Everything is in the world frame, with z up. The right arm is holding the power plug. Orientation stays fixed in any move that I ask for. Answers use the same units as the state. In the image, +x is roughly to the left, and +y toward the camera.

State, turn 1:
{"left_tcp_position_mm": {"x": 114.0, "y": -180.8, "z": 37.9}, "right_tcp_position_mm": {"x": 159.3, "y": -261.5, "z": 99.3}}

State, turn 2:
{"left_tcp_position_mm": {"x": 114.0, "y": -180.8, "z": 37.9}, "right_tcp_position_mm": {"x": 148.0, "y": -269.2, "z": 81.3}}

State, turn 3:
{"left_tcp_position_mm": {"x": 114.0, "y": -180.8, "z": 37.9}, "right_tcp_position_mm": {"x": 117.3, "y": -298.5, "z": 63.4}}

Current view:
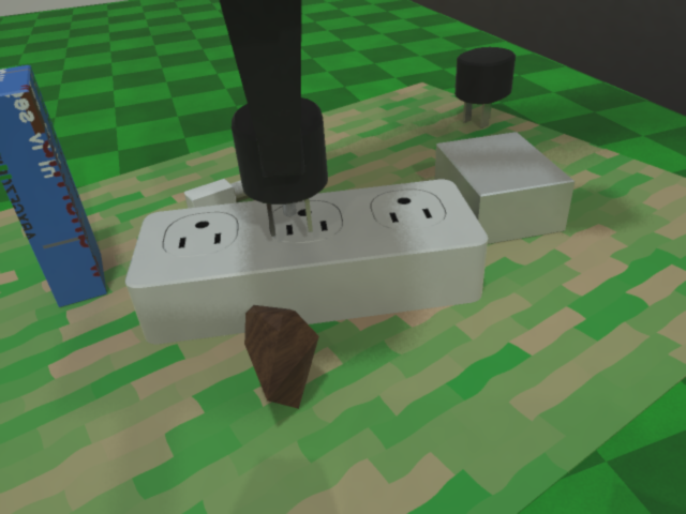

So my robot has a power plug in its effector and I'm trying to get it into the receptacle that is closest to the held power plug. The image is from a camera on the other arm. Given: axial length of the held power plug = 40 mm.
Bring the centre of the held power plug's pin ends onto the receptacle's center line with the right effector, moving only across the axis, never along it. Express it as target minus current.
{"x": -5.4, "y": -10.1, "z": 0.0}
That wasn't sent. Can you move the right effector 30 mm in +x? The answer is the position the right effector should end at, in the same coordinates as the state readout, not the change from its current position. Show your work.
Now at {"x": 117.3, "y": -298.5, "z": 63.4}
Move by {"x": 30.0, "y": 0.0, "z": 0.0}
x: 117.3 + 30.0 = 147.3
y: -298.5 + 0.0 = -298.5
z: 63.4 + 0.0 = 63.4
=> {"x": 147.3, "y": -298.5, "z": 63.4}
